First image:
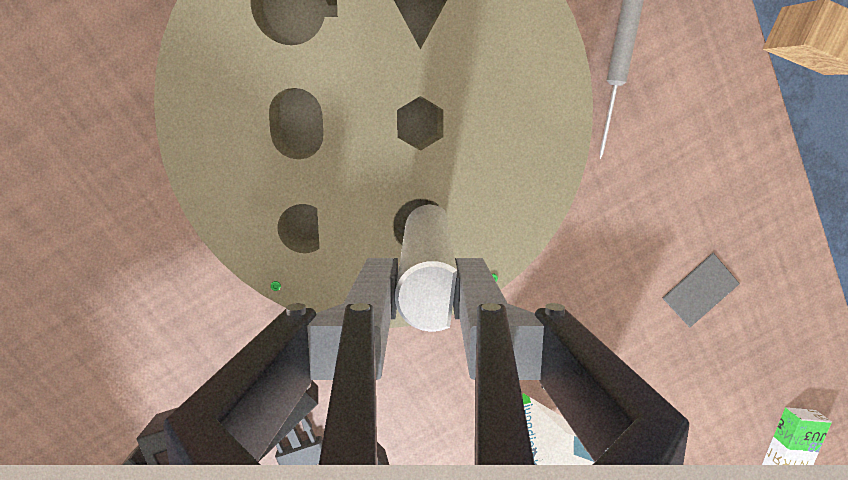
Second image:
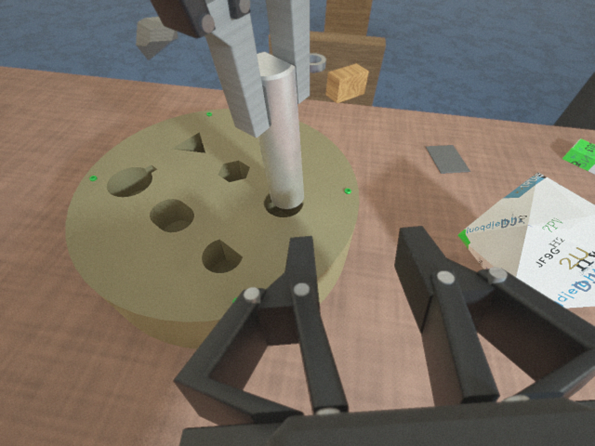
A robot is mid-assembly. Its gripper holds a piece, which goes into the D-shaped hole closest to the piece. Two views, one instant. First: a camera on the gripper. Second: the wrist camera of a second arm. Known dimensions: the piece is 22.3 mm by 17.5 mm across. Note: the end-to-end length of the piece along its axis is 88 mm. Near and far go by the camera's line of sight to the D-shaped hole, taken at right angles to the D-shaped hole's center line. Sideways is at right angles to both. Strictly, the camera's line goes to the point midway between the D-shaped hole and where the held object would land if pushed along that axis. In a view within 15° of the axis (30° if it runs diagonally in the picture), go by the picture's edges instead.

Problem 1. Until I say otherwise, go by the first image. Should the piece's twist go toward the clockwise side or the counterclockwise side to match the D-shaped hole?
counterclockwise
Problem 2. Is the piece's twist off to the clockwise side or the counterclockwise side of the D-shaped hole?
clockwise
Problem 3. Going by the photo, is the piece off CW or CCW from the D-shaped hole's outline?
It's off 6° CW.
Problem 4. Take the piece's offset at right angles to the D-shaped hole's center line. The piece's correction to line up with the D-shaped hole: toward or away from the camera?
Toward
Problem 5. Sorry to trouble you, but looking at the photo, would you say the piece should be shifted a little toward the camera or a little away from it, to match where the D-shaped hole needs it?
toward
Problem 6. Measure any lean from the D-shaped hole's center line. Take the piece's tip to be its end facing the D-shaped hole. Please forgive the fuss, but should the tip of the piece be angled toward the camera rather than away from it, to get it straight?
Yes
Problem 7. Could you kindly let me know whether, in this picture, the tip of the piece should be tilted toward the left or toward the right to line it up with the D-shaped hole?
The tip should be tilted toward the left.
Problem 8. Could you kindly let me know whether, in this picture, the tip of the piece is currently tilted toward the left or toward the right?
The tip is tilted toward the right.
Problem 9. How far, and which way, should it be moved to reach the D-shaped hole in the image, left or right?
3.5 mm left
